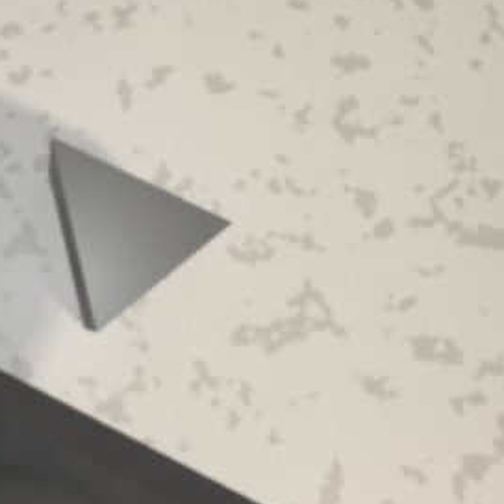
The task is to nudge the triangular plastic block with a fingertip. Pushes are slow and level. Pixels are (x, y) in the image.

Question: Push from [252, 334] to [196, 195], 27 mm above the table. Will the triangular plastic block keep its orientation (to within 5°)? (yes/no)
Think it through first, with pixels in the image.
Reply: In the image, it goes mostly up.
The center of mass is at [116, 238].
The push's line passes right of the center of mass.
Pushing up, right of the center of mass, turns it counterclockwise.
Answer: no
